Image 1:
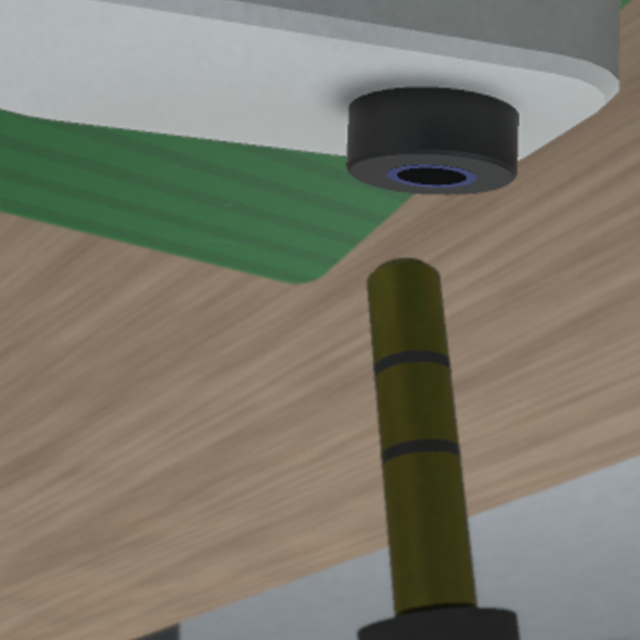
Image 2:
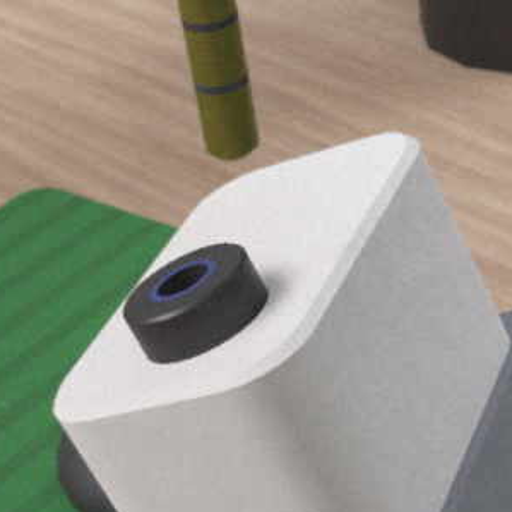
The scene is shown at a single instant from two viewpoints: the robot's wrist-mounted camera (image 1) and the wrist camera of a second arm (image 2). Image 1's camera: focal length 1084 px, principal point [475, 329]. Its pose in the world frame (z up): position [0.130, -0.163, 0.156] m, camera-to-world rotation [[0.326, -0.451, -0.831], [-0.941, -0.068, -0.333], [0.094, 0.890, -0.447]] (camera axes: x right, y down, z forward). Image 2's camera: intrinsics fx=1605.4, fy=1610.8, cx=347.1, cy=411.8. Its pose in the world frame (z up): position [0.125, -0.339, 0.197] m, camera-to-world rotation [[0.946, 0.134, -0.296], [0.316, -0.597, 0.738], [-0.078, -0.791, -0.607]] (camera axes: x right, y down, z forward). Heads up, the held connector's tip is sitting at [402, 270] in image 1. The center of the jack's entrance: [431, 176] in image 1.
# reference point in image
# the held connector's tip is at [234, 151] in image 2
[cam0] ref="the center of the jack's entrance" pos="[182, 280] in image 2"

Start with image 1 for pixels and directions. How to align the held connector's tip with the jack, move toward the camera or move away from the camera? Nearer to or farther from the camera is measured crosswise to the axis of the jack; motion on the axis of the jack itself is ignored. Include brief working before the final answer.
Image 1: tip at [402, 270], jack at [431, 176]
Image 2: tip at [234, 151], jack at [182, 280]
Let g be the gap along the axis, d the offset away from image 1's camera, and s the offset to the right in image 1
s ≈ -2.3 mm
In image 1 it looks 8.1 mm out along the axis: 0.97 g + 0.24 d = 8.1
In image 2 it looks 12.6 mm across the axis (right is positive): -0.93 d - 0.36 s = 12.6
Solving: g = 11.5 mm, d = -12.7 mm
Answer: away
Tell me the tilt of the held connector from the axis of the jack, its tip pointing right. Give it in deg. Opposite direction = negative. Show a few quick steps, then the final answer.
Tip at [402, 270]
30 mm back along its center line: [437, 624]
If it were straight, that would be at [387, 626]
The difference has a component of 48.4 px right
At about 12.7 px/mm, that's 48.4 / 12.7 = 3.8 mm
Its tail end leans asin(3.8 / 30) = 7° that way, so its tip points left
Answer: -7
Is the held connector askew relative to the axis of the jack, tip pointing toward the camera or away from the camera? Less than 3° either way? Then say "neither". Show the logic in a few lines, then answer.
If it were straight, the held connector would be seen about 81° from end-on
It's seen about 62° from end-on
Its tail end leans 81 - 62 = 19° toward the camera, so its tip points away from the camera
Answer: away
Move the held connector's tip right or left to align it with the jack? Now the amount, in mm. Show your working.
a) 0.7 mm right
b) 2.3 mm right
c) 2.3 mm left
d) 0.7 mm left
Tip at [402, 270], jack at [431, 176]
Gap along the axis ≈ 11.5 mm
Pushed straight in, it lands at [407, 139]
Its miss has a component of 25.2 px left
Scale that way ≈ 10.77 px/mm
Offset = 25.2 / 10.77 = 2.3 mm
Answer: b
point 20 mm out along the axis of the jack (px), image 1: [423, 378]
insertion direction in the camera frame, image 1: [0.03, -0.99, 0.11]
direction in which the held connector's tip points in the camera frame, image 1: [-0.11, -0.90, 0.41]
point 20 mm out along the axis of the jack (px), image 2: [101, 136]
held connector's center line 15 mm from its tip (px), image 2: [212, 32]
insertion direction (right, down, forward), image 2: [0.42, 0.78, 0.45]
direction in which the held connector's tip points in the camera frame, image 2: [0.12, 0.77, 0.62]
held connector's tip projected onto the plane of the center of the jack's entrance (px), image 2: [277, 234]
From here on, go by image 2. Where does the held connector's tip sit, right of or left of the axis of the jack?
right
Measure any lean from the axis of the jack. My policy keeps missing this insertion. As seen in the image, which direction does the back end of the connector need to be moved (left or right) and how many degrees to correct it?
Left, 15 degrees
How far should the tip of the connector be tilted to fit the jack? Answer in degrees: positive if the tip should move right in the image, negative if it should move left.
+15°
